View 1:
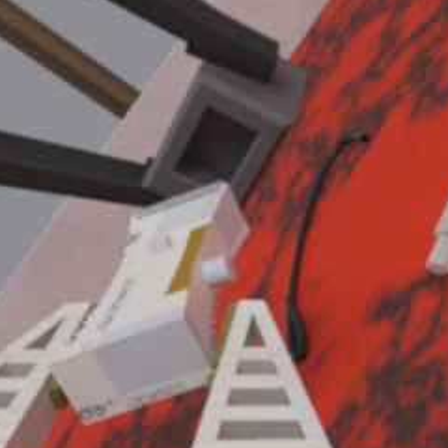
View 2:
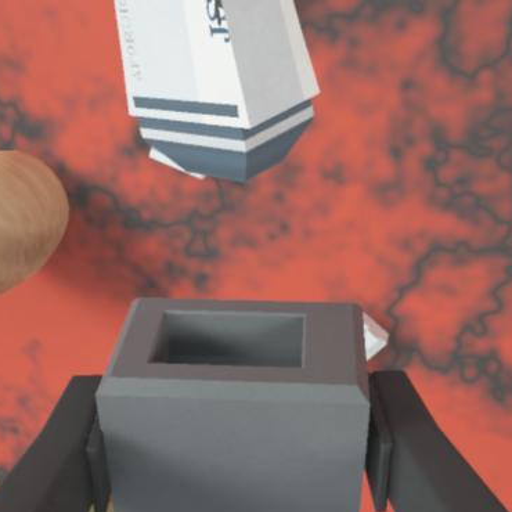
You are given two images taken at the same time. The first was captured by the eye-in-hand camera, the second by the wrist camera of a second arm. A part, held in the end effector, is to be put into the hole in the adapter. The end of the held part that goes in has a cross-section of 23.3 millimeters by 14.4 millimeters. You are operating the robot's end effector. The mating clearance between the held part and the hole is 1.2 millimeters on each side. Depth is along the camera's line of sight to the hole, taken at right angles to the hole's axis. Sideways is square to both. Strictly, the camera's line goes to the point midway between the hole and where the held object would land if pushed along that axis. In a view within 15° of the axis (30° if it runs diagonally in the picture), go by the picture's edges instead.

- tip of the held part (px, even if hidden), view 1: (197, 210)
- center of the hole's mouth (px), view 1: (216, 153)
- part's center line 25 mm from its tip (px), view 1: (182, 248)
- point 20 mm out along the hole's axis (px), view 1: (202, 185)
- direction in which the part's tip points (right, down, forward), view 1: [-0.09, -0.43, 0.90]
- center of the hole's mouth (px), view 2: (229, 337)
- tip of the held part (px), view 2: (233, 166)
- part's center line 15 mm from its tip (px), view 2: (213, 69)
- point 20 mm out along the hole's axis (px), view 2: (226, 233)
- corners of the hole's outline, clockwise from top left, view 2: (166, 311), (303, 314), (301, 366), (150, 361)
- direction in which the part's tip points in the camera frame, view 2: [0.19, 0.81, 0.55]
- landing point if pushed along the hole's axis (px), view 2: (238, 332)
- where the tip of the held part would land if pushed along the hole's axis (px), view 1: (219, 159)
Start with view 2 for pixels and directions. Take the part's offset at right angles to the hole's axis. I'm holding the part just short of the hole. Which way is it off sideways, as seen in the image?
Right.
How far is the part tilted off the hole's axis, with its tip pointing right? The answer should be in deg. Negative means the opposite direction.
10
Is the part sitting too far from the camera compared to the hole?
Yes
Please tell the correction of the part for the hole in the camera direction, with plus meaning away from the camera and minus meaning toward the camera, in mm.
-1 mm
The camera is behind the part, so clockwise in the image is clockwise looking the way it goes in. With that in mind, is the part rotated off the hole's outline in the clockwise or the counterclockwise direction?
It's rotated off in the clockwise direction.
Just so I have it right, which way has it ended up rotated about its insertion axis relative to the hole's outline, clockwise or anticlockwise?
Clockwise
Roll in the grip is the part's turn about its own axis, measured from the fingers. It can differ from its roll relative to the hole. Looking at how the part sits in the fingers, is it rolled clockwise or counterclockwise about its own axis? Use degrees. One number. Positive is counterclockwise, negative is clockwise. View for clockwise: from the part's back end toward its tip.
18
